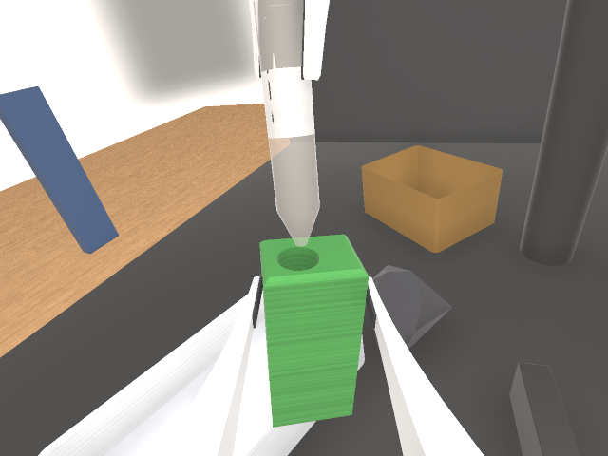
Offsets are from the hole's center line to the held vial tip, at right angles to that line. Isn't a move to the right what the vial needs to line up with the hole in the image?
No
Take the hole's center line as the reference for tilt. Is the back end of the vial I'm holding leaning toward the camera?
No.
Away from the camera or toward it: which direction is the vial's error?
Away from the camera.
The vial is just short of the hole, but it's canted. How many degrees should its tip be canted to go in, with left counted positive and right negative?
+5°
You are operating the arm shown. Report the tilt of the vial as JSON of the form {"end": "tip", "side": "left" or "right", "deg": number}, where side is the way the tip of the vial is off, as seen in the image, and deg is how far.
{"end": "tip", "side": "right", "deg": 5}
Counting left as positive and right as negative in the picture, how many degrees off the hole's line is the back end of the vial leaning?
5°
